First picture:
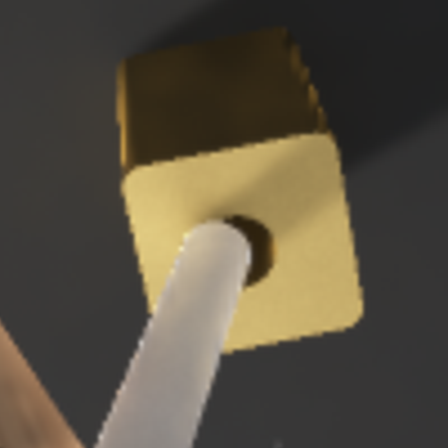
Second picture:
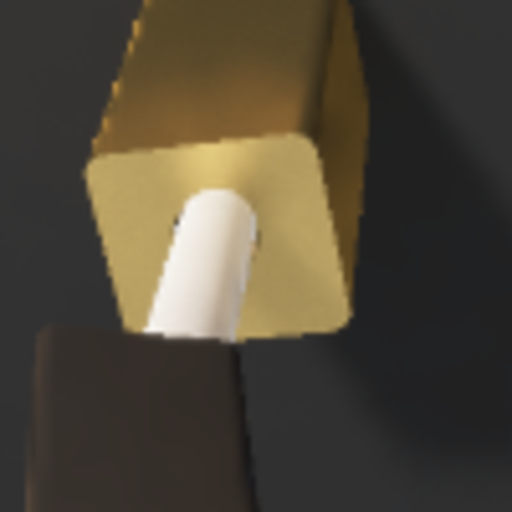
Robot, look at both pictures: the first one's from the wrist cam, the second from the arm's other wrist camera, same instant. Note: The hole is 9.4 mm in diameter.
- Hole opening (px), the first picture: [237, 252]
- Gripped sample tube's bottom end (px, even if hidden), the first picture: [217, 251]
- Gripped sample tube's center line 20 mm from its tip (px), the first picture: [192, 318]
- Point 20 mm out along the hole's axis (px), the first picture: [251, 324]
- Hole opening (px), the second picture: [215, 236]
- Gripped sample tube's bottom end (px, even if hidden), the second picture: [219, 222]
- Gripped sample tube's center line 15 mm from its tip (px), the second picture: [205, 275]
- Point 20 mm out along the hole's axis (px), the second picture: [191, 345]
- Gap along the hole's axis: 0.9 mm
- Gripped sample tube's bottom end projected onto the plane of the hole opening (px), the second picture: [220, 217]
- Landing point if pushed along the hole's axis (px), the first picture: [216, 248]

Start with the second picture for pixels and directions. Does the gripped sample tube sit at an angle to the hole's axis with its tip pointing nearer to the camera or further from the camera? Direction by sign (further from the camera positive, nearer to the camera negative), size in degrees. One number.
11.7

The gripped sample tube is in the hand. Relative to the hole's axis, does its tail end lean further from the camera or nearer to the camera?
Nearer

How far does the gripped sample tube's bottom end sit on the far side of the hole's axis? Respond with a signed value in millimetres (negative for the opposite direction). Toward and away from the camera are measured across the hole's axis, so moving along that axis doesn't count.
-2.5

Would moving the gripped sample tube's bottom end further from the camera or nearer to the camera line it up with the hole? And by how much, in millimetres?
Further, 2.5 mm
